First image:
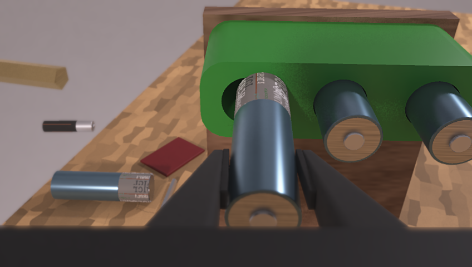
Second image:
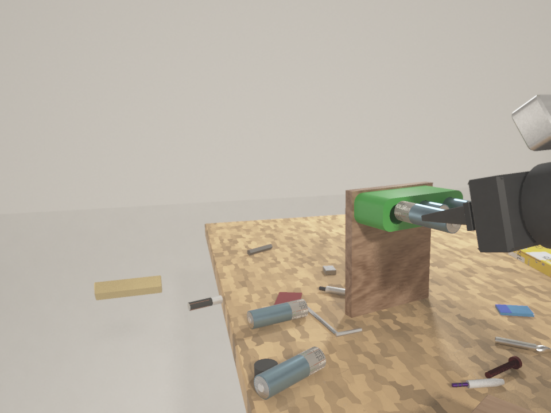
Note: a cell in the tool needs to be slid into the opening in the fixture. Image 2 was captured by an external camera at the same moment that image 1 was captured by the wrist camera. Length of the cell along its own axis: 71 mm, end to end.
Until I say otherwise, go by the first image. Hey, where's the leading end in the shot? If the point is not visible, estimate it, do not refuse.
(262, 95)
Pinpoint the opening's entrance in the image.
(248, 101)
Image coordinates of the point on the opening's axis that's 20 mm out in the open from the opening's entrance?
(248, 128)
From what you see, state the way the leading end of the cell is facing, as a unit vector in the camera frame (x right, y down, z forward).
[0.05, -0.55, 0.83]
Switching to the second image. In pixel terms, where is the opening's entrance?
(397, 214)
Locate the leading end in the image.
(401, 210)
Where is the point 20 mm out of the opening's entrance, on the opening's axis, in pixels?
(411, 217)
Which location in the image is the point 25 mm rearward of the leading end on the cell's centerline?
(418, 214)
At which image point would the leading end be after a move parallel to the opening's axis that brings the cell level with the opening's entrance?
(401, 210)
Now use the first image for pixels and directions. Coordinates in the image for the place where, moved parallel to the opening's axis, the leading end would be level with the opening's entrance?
(262, 95)
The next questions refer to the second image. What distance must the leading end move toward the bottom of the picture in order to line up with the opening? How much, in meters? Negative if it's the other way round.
0.005
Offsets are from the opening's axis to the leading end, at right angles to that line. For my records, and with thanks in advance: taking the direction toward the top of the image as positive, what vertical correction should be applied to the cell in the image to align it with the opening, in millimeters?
-5 mm
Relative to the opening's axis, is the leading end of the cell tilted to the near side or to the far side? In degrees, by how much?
Far side, 1°
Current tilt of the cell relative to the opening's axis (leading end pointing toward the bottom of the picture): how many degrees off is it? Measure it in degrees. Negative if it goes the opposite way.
0
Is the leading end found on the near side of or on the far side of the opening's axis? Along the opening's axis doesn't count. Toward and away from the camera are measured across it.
Far side
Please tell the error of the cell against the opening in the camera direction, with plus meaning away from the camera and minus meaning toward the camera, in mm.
+4 mm
